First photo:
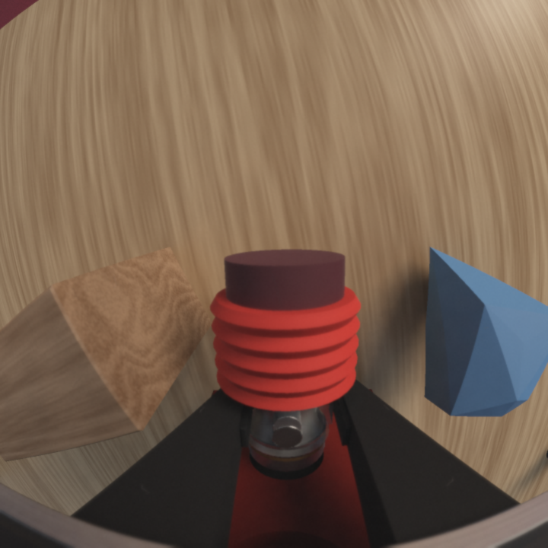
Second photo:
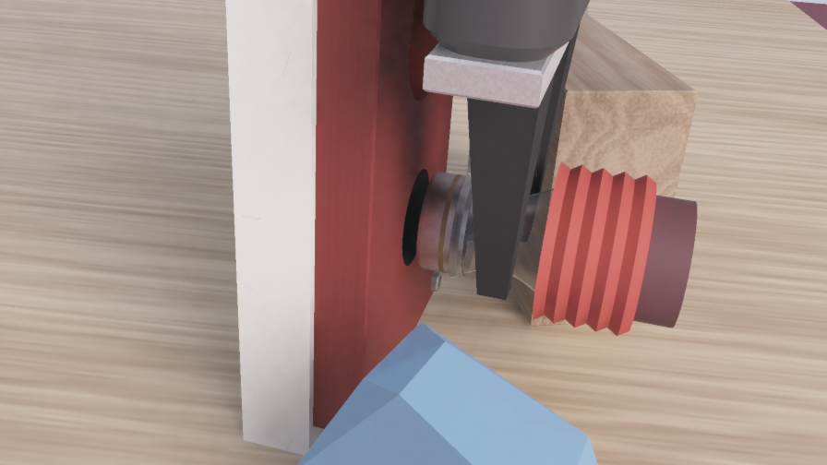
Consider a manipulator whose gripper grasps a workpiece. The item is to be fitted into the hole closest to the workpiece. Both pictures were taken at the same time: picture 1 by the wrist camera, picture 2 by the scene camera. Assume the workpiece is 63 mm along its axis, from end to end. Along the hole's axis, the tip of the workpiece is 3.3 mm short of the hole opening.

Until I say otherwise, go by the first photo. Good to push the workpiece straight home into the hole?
Yes. It's lined up and straight, so push it straight in.
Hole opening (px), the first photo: (286, 453)
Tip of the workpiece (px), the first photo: (286, 446)
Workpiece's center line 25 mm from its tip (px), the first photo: (286, 385)
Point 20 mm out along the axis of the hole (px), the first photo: (287, 407)
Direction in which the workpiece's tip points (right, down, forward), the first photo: [0.02, 0.98, 0.19]
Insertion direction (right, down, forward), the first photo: [0.01, 0.98, 0.19]
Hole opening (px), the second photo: (416, 217)
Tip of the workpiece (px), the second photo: (428, 219)
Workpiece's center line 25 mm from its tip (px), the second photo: (526, 236)
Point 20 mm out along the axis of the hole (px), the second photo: (493, 231)
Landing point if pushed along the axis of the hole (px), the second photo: (416, 217)
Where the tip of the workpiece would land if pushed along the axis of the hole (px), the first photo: (286, 453)
